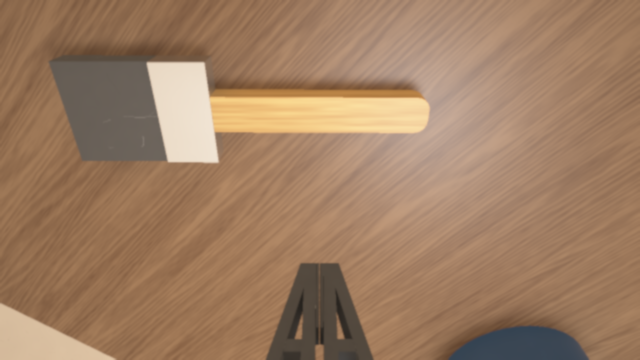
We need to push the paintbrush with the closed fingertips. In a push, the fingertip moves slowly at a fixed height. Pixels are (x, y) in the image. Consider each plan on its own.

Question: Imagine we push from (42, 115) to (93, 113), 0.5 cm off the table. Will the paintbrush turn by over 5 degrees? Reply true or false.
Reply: false

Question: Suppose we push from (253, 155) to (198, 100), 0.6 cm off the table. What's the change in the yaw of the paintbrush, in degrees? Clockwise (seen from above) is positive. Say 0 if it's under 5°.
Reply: 0

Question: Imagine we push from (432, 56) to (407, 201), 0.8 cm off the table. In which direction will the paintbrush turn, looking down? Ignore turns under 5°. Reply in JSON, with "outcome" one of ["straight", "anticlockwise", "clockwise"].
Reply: {"outcome": "clockwise"}
